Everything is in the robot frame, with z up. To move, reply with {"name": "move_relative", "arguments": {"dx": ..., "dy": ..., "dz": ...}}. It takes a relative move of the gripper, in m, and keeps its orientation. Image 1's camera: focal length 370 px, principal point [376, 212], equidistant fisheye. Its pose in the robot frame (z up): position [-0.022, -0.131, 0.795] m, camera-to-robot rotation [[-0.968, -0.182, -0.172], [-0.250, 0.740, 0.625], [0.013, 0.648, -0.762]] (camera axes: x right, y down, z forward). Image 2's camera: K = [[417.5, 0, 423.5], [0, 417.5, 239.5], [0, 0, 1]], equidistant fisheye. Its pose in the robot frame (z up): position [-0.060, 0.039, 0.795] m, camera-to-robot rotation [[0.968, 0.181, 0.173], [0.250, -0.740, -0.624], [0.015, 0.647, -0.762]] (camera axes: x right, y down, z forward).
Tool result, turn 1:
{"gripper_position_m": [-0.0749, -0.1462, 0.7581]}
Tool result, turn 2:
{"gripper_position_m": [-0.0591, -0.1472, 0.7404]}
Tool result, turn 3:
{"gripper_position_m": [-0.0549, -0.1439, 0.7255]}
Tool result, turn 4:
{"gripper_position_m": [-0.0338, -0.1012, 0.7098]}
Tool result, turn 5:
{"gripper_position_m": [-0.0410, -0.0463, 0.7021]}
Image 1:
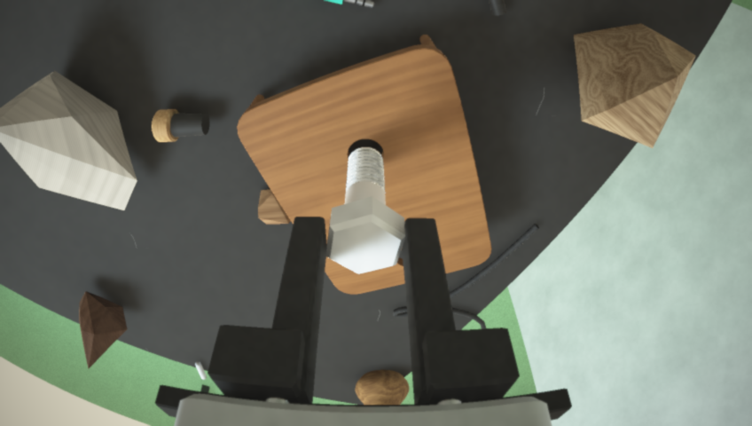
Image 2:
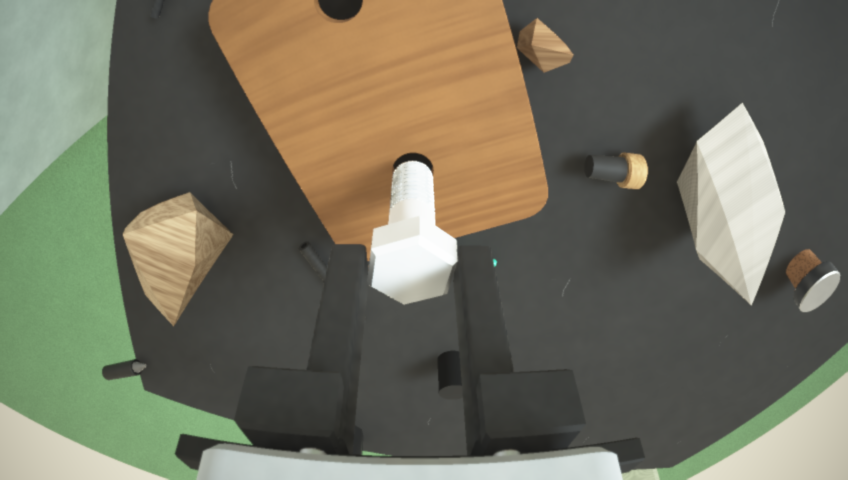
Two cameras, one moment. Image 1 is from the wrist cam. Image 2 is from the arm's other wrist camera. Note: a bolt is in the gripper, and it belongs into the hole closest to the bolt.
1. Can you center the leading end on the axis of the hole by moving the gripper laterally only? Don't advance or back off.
{"name": "move_relative", "arguments": {"dx": 0.0002, "dy": -0.0001, "dz": 0.0000}}

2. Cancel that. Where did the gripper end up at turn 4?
[-0.0338, -0.1012, 0.7098]
